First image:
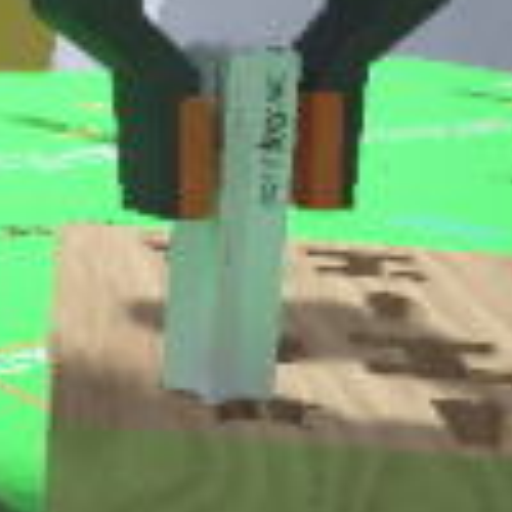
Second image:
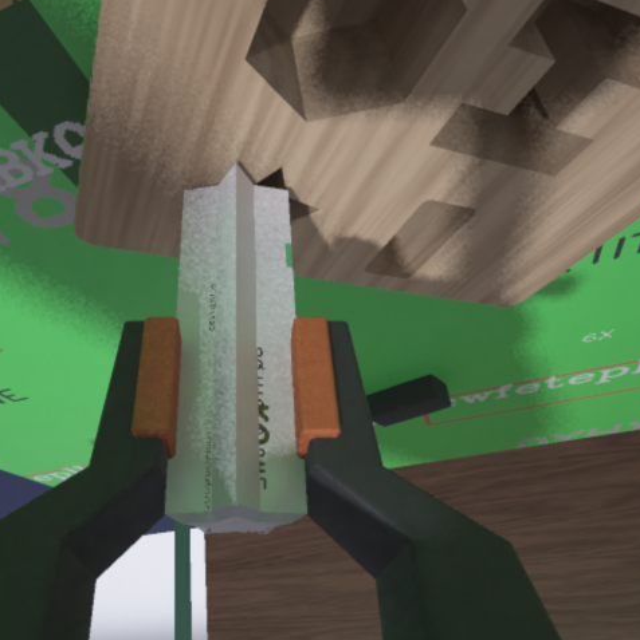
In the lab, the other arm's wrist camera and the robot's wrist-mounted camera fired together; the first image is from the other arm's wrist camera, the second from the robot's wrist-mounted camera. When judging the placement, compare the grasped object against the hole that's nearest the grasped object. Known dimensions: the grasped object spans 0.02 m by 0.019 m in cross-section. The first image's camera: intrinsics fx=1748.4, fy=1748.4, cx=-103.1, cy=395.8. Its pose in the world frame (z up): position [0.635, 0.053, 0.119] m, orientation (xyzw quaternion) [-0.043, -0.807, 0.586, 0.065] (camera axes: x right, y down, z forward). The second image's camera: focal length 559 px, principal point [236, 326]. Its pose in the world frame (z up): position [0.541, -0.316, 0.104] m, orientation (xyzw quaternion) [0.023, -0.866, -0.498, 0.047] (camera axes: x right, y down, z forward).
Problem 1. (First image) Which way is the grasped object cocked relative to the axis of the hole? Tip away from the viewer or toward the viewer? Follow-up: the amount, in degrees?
away, 2 deg
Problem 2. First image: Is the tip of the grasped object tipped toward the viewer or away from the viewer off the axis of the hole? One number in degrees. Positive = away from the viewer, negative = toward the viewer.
2
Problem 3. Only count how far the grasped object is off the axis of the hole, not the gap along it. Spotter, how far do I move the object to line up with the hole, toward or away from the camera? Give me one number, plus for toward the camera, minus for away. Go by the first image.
+3.2 mm
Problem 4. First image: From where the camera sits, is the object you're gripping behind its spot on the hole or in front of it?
Behind
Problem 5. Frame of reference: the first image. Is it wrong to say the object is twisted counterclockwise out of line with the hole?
No
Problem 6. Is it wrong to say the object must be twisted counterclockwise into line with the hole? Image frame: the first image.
Yes
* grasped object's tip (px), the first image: [220, 392]
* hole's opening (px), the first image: [257, 405]
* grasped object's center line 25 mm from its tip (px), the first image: [229, 258]
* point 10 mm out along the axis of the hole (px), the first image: [263, 351]
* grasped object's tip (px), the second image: [236, 197]
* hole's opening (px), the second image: [257, 213]
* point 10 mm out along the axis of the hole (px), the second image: [261, 252]
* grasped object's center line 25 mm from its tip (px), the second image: [236, 305]
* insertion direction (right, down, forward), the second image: [-0.06, -0.86, 0.50]
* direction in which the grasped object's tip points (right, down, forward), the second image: [0.00, -0.87, 0.49]
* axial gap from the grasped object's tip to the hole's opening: 0.06 cm
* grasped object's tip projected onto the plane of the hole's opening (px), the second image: [235, 195]
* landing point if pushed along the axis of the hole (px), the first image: [220, 395]
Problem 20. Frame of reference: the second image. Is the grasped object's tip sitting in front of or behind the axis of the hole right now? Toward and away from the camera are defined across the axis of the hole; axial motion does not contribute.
in front
